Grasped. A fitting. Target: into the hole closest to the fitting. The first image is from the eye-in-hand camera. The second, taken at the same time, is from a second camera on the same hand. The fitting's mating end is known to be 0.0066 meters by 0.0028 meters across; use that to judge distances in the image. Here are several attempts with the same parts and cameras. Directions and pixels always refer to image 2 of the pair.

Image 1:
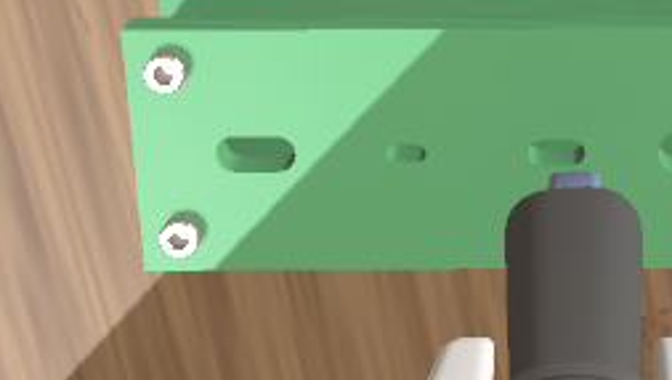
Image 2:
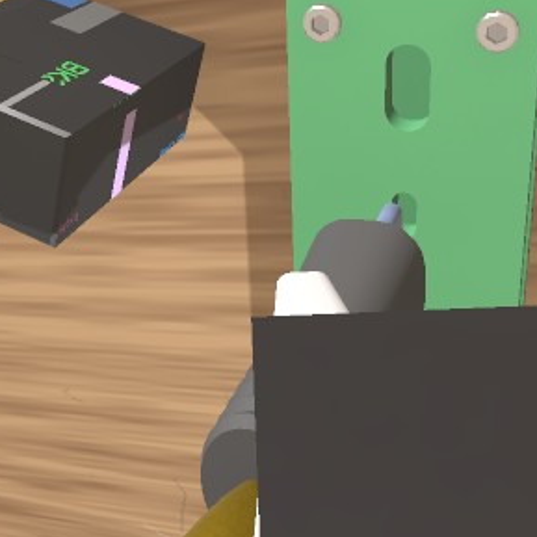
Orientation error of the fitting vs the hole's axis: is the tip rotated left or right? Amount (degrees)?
0°
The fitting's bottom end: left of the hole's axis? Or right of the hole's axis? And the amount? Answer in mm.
0.9 mm left
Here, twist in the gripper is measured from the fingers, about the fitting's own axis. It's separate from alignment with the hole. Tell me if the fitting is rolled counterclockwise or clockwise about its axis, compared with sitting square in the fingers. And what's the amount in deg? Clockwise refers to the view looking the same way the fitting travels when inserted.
4° counterclockwise
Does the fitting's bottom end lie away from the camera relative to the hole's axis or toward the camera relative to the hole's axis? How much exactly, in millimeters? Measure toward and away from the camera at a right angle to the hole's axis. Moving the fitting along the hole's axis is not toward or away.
2.1 mm toward
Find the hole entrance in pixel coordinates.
[404, 215]
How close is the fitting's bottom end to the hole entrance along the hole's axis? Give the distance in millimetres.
7.3 mm

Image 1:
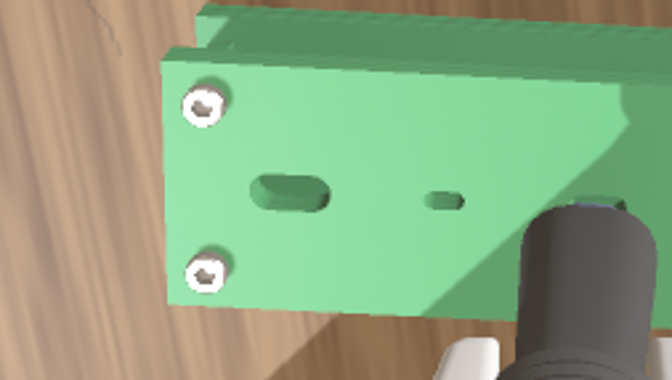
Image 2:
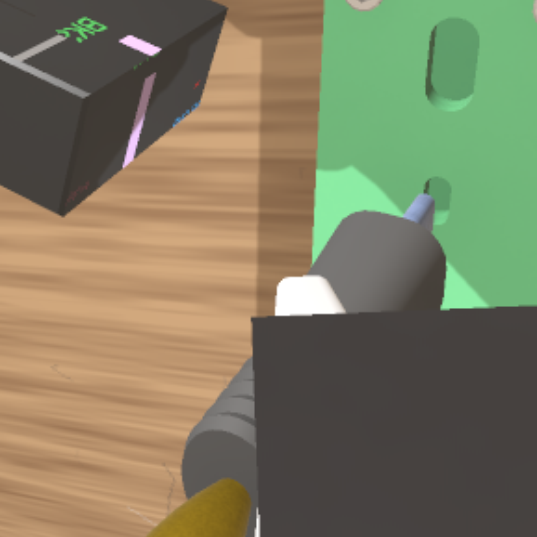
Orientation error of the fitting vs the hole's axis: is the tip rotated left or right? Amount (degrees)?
6° right
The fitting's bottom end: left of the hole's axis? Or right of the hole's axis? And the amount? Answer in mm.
0.8 mm left
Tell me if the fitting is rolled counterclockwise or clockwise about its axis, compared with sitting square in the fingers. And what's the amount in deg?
3° clockwise
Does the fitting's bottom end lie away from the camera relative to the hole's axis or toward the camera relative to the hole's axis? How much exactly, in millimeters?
1.0 mm away
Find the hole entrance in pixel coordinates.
[436, 201]
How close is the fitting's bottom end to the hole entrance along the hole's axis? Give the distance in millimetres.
3.0 mm

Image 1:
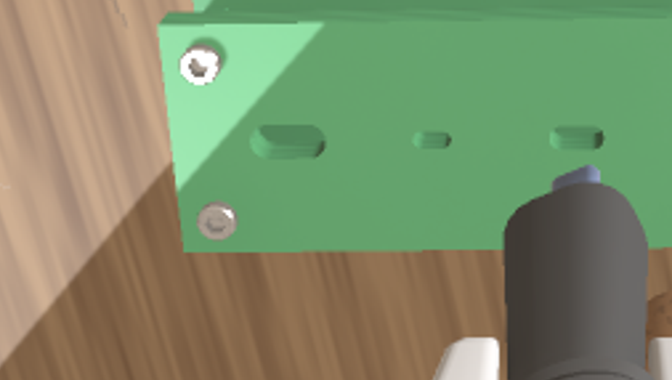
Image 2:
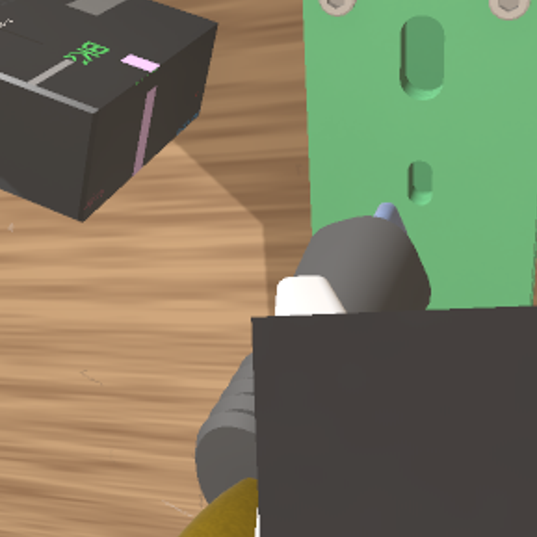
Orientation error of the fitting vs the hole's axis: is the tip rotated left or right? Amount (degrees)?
1° right
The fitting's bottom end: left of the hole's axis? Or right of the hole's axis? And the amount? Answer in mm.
1.4 mm left
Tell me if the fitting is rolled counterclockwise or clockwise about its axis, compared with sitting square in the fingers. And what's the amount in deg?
24° counterclockwise
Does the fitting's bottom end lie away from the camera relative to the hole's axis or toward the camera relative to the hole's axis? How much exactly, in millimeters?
0.4 mm away
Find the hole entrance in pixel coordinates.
[420, 183]
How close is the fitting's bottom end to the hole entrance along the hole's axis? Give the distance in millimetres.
13.5 mm

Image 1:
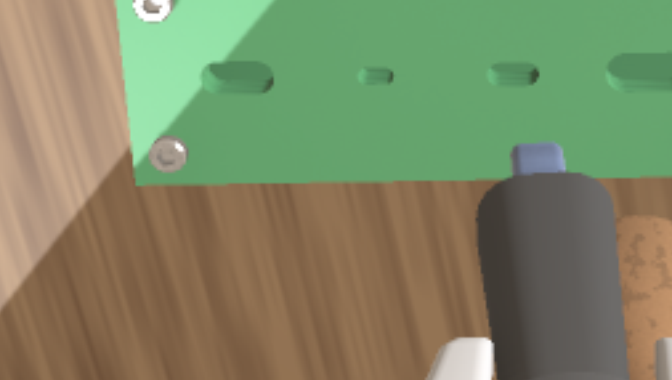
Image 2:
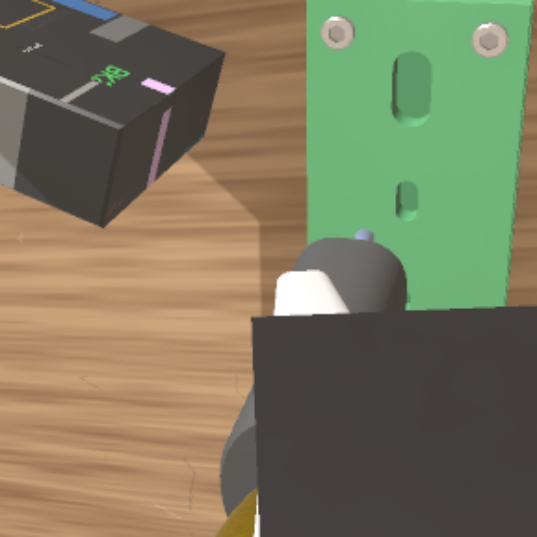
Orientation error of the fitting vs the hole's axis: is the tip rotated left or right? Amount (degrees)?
3° left
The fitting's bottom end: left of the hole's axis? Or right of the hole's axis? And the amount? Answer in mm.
2.9 mm left
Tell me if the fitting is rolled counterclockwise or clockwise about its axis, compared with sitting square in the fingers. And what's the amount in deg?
0°
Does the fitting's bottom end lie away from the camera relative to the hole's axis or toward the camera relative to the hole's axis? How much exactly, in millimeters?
2.5 mm toward
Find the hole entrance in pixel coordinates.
[406, 201]
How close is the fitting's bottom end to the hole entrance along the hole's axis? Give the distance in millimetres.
25.6 mm
